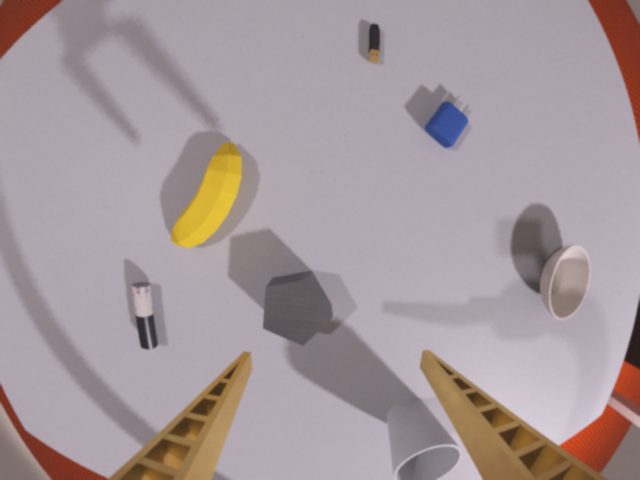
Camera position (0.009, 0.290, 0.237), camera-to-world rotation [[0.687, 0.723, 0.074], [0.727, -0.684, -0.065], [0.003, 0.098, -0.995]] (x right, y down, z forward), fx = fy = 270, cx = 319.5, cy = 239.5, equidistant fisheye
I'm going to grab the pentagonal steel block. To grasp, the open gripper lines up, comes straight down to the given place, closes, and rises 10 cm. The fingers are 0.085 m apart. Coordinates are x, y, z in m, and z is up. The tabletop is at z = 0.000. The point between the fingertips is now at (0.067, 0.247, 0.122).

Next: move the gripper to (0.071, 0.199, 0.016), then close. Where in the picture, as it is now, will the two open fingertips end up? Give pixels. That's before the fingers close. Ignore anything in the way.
(247, 333) and (340, 336)

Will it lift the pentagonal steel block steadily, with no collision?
No
